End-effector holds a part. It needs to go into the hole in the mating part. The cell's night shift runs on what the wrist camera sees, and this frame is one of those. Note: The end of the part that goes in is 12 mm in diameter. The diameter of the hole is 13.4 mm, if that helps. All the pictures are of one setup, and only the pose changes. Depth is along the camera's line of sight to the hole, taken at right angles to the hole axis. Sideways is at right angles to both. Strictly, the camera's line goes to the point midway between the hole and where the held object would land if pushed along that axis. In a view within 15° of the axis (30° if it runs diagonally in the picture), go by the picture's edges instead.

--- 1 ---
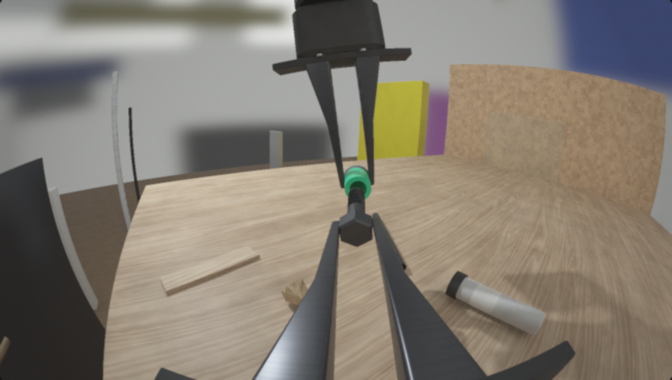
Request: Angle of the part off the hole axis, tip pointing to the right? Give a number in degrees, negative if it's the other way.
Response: 4

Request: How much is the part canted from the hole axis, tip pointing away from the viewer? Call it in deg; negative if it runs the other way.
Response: -9

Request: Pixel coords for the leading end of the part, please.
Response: (356, 194)

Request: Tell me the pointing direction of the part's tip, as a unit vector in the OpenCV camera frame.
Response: [0.08, -0.49, 0.87]

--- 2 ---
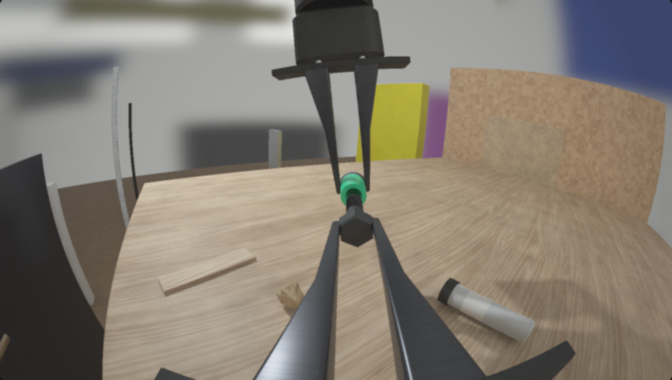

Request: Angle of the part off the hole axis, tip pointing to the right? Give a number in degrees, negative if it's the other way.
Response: 0

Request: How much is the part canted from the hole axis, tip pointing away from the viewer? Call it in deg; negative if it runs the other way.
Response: 0

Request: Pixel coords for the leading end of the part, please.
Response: (354, 201)

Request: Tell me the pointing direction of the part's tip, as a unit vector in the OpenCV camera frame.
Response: [0.04, -0.34, 0.94]

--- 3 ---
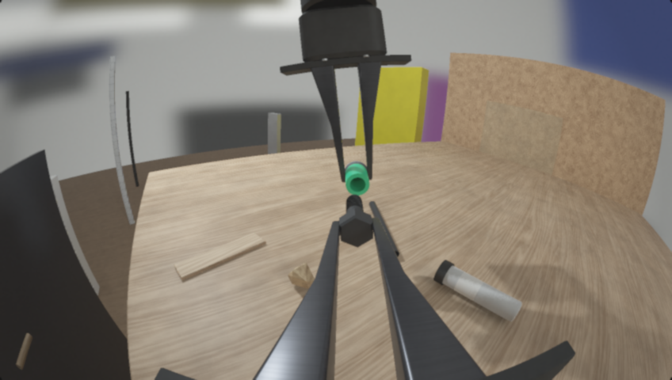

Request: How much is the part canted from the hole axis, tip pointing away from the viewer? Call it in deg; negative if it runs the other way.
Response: 4

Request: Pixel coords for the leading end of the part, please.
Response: (354, 201)

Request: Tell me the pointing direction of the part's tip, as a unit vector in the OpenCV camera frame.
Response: [0.04, -0.34, 0.94]

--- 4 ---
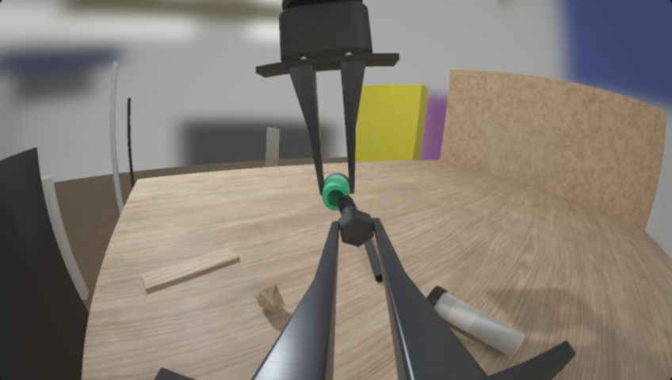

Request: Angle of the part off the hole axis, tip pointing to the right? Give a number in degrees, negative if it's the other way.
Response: -9

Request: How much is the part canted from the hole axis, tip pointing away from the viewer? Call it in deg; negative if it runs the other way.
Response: 1

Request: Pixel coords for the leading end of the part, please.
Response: (345, 202)

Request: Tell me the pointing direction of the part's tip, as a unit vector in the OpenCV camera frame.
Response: [-0.13, -0.33, 0.94]

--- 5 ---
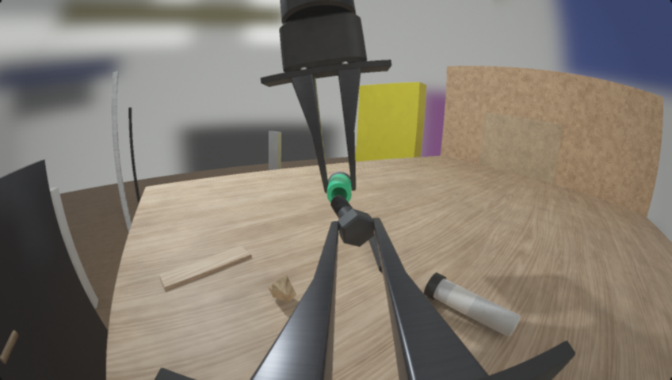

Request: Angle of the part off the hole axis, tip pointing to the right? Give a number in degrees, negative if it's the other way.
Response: -17

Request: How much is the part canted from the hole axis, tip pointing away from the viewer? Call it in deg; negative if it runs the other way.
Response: 1

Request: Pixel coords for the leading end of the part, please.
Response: (338, 202)

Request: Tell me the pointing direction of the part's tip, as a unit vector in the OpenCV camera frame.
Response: [-0.26, -0.33, 0.91]

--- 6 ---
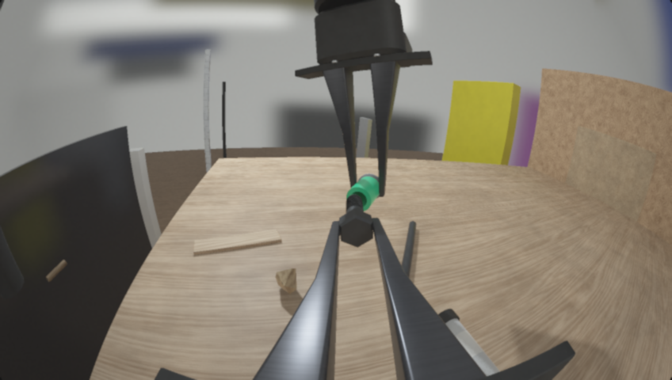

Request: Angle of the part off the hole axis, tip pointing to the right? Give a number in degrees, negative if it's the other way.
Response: -17

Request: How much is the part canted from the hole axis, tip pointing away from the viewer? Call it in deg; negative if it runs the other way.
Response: 16

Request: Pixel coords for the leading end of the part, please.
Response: (354, 201)

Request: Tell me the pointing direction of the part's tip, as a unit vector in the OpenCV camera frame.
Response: [0.04, -0.34, 0.94]

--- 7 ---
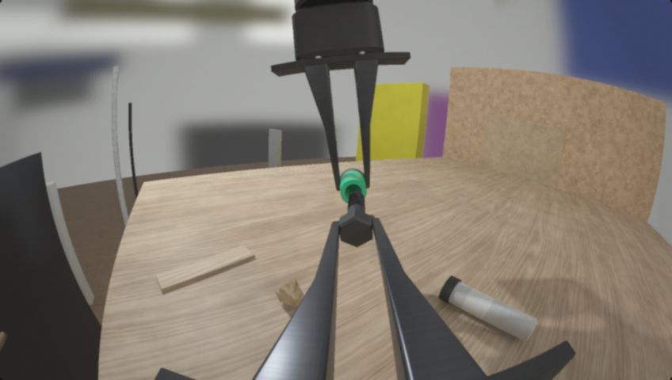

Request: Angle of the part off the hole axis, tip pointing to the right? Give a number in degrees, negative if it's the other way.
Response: 3

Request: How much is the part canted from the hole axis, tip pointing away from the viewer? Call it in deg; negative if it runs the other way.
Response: -4

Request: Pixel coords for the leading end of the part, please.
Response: (356, 198)

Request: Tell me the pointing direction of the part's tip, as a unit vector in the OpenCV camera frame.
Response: [0.08, -0.41, 0.91]

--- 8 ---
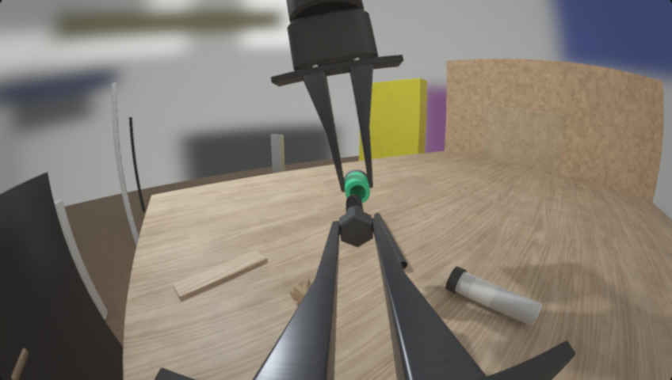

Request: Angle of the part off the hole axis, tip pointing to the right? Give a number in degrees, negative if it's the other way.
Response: 0

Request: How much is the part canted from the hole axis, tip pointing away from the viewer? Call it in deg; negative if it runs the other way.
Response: 0

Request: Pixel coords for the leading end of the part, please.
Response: (353, 201)

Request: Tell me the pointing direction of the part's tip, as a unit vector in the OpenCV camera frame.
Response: [0.03, -0.34, 0.94]
